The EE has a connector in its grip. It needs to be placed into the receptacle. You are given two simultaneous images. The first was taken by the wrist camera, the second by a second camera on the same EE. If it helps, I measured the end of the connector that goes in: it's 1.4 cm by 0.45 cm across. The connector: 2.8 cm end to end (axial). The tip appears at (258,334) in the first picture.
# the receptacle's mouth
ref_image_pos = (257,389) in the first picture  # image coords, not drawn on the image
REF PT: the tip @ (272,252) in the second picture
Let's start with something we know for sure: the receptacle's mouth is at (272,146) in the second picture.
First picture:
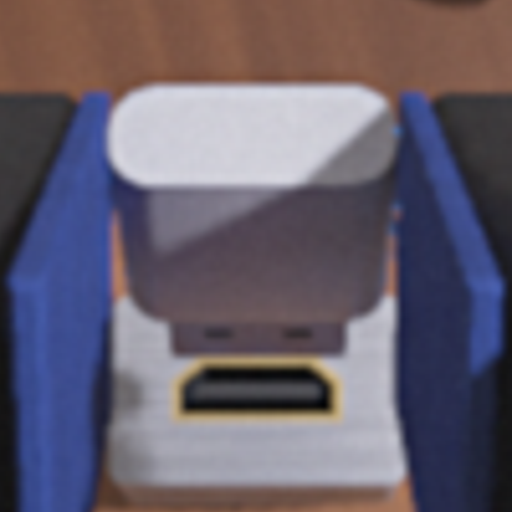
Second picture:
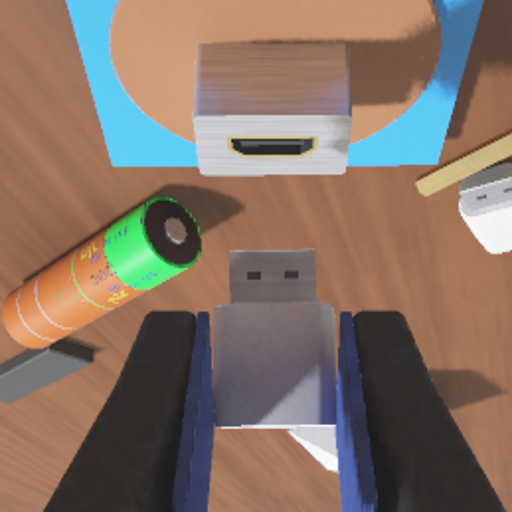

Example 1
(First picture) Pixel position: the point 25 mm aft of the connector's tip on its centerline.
(253,163)
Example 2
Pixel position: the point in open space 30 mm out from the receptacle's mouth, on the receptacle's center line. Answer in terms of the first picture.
(255,319)
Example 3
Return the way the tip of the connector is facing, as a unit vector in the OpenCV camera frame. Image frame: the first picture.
[0.02, 0.54, 0.84]
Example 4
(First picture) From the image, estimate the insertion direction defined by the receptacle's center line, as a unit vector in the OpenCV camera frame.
[0.01, 0.28, 0.96]
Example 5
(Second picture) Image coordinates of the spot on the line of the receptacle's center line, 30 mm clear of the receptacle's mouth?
(274,300)
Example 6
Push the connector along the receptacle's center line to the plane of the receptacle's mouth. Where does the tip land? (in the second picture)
(271,149)
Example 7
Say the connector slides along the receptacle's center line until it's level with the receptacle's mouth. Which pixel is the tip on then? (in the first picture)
(260,381)
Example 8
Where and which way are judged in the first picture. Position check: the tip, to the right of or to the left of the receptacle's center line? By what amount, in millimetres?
right, 0.2 mm
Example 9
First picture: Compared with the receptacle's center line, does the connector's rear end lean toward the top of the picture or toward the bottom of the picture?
up
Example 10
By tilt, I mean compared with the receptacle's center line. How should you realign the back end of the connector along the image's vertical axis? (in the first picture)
Tilt it down
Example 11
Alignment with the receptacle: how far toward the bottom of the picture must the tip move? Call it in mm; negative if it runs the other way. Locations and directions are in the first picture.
+0.7
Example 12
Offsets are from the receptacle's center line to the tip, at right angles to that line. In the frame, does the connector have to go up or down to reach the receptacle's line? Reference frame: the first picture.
It has to go down in the frame.
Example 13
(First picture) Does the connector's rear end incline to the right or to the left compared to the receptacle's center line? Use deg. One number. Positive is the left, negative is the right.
+1
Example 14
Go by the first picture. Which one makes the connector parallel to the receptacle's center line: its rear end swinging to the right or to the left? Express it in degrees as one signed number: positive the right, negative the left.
+1
